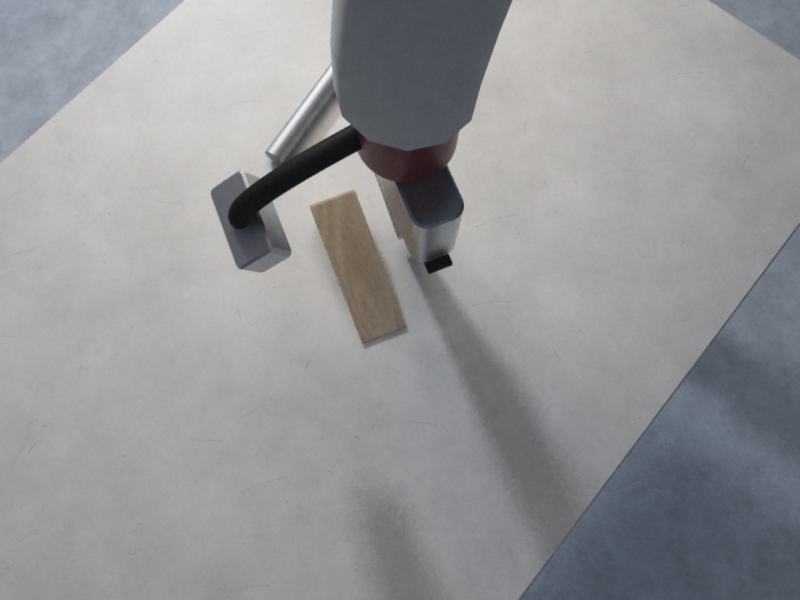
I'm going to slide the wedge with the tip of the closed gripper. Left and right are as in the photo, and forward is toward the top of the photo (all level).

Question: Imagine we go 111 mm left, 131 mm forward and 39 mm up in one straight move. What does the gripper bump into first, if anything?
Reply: Nothing
